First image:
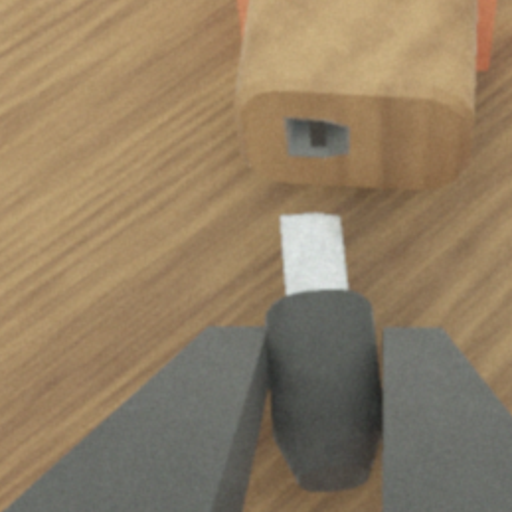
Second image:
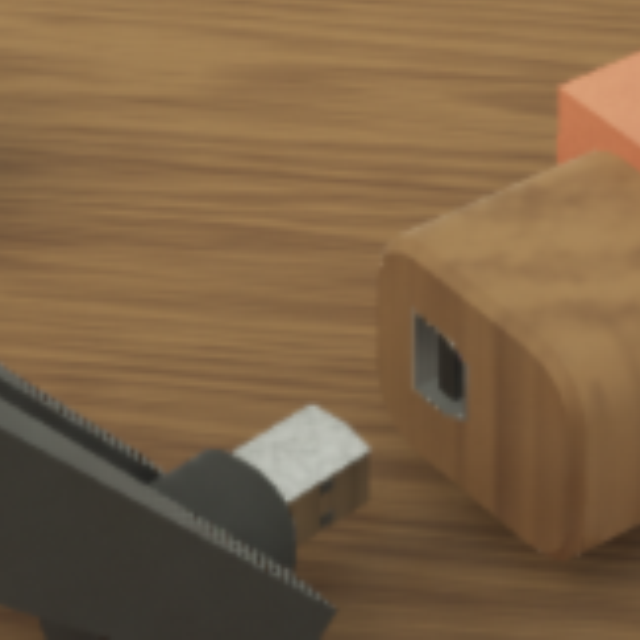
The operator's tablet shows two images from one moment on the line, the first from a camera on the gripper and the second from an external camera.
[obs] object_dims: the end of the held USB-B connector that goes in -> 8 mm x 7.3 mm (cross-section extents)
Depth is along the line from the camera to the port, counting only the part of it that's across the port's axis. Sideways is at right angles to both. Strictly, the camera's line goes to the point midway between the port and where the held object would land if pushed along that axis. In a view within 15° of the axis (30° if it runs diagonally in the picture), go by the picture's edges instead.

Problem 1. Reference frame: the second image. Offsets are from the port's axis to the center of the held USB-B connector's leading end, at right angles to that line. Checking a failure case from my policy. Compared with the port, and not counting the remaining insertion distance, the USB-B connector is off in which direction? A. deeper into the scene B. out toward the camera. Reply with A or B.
A
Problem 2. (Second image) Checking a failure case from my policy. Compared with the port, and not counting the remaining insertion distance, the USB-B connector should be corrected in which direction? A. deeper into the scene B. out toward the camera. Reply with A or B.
B
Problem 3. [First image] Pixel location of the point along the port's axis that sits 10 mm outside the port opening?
(310, 204)
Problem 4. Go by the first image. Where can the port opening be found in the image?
(317, 138)
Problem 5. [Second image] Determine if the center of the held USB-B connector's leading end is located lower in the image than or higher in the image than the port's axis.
Lower
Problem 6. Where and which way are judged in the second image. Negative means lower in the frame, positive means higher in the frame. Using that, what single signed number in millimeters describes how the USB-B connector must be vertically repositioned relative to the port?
+3.4 mm
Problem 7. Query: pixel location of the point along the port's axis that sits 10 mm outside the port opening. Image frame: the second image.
(350, 411)
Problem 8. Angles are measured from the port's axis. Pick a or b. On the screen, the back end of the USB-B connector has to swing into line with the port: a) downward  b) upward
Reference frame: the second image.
b
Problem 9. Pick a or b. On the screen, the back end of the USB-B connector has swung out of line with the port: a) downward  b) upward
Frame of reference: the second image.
a
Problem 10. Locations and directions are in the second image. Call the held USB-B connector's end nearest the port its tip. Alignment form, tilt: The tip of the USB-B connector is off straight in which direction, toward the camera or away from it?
The tip is off straight by 8° away from the camera.
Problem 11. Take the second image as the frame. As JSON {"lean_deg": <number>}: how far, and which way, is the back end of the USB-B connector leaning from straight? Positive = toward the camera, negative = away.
{"lean_deg": 8}
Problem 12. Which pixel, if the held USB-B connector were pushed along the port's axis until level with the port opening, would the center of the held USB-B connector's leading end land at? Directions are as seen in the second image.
(439, 411)
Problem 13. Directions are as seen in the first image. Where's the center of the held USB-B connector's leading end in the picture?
(311, 229)
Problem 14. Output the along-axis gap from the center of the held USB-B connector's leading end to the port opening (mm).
10.9 mm
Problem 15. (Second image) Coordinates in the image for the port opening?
(439, 370)
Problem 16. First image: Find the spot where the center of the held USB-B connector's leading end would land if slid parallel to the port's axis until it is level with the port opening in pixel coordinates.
(318, 158)
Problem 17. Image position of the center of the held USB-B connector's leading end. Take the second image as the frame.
(342, 456)
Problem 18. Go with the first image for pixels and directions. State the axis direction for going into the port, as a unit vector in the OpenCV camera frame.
[0.05, -0.83, 0.56]
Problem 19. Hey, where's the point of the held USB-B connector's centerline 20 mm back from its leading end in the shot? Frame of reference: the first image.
(324, 371)
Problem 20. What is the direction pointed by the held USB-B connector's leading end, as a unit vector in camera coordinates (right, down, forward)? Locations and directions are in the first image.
[-0.12, -0.82, 0.56]
